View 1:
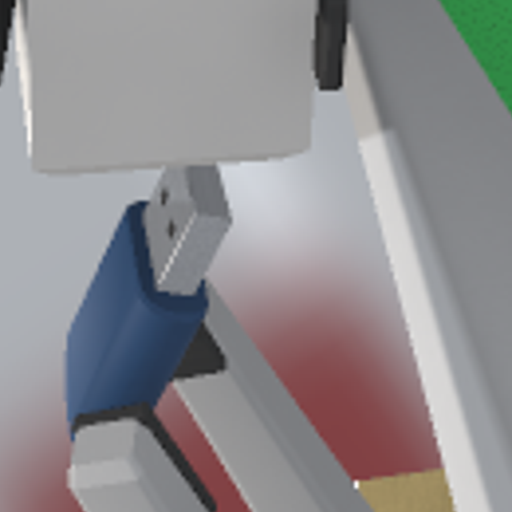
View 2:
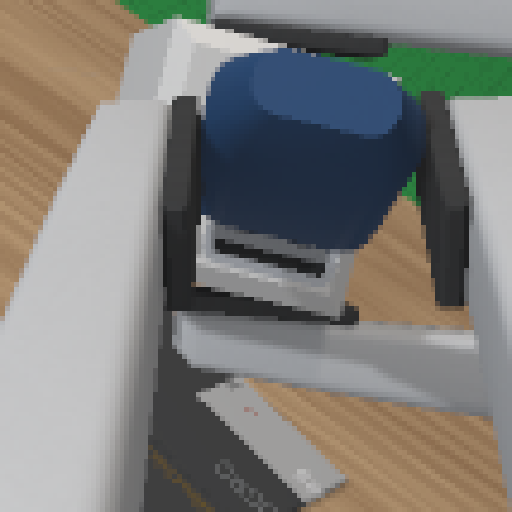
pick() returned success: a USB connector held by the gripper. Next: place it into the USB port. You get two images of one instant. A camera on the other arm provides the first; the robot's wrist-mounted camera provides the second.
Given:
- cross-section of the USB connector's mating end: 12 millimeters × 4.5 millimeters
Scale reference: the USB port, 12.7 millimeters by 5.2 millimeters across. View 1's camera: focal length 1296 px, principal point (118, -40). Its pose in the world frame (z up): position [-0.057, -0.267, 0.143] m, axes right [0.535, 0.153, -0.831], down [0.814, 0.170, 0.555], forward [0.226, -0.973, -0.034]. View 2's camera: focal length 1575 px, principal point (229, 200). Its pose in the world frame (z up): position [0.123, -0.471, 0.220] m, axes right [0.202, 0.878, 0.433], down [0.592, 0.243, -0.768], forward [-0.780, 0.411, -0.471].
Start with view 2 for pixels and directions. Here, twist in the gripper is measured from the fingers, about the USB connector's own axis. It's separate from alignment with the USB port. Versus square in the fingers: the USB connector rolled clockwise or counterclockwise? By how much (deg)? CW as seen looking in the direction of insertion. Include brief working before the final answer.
Across its tip, its midline runs from (215, 217) to (328, 244)
Square in the fingers, that would run from (213, 229) to (330, 232)
So it's rolled about 13° clockwise
Answer: clockwise, 13°

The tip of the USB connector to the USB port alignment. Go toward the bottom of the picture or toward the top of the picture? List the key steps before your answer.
Tip at (271, 230), USB port at (273, 241)
Gap along the axis ≈ 8.3 mm
Pushed straight in, it lands at (256, 225)
Its miss has a component of 16.5 px toward the top of the picture
Scale that way ≈ 9.25 px/mm
Offset = 16.5 / 9.25 = 1.8 mm
Answer: down

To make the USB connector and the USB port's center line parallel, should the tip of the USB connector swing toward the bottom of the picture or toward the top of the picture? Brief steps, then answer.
Tip at (271, 230)
30 mm back along its center line: (310, 135)
If it were straight, that would be at (343, 258)
The difference has a component of 122.3 px toward the top of the picture
At about 11.88 px/mm, that's 122.3 / 11.88 = 10.3 mm
Its back end leans asin(10.3 / 30) = 20° that way, so its tip points toward the bottom of the picture
Answer: up
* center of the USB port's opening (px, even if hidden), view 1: (222, 123)
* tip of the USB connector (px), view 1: (204, 179)
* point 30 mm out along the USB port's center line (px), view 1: (214, 348)
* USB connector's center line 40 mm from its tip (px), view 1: (88, 410)
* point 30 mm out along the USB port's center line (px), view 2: (340, 269)
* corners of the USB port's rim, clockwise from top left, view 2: (223, 203), (334, 231), (322, 278), (211, 250)
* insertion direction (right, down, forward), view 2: [-0.17, -0.06, 0.98]
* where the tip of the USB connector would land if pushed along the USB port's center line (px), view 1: (207, 113)
